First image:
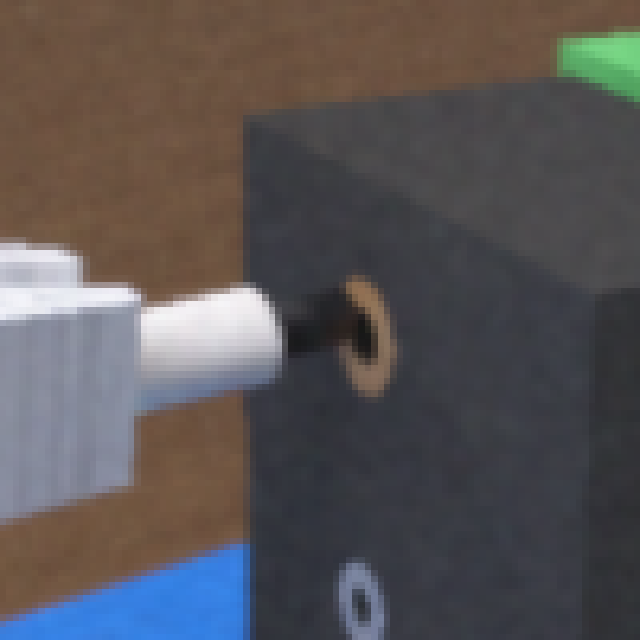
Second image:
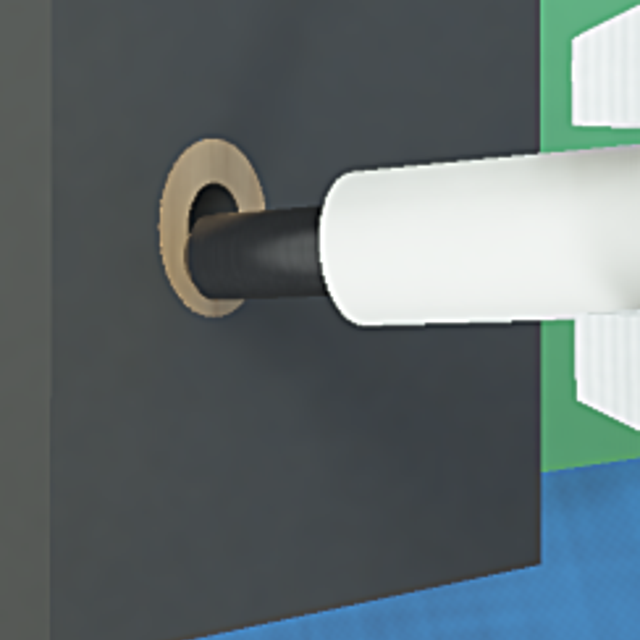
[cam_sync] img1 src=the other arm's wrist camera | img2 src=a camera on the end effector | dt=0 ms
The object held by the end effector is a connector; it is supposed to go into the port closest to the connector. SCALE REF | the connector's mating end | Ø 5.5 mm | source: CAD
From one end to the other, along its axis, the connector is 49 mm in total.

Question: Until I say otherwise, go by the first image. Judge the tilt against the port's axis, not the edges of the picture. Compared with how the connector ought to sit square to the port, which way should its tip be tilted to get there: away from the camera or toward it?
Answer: Toward it
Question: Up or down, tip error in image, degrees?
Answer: Up 3°
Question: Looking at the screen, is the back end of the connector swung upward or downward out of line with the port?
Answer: downward
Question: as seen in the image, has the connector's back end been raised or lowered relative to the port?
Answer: it's been lowered.
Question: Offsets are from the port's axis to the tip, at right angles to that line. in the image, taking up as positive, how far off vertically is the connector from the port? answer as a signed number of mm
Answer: +2 mm
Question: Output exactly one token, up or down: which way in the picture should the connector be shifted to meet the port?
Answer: down
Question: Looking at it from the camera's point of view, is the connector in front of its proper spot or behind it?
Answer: behind
